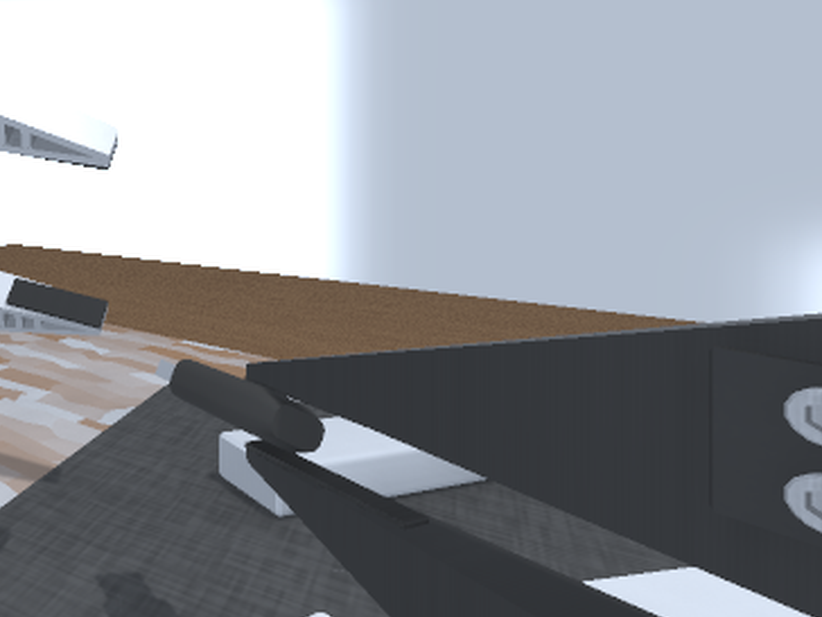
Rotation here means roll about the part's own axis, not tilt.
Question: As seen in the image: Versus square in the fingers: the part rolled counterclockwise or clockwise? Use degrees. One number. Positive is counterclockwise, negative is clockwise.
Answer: -26

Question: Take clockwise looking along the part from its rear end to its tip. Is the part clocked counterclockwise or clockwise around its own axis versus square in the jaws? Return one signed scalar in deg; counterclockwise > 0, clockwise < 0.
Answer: -26

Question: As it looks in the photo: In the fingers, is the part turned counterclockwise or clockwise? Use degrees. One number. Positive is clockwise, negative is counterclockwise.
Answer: 26
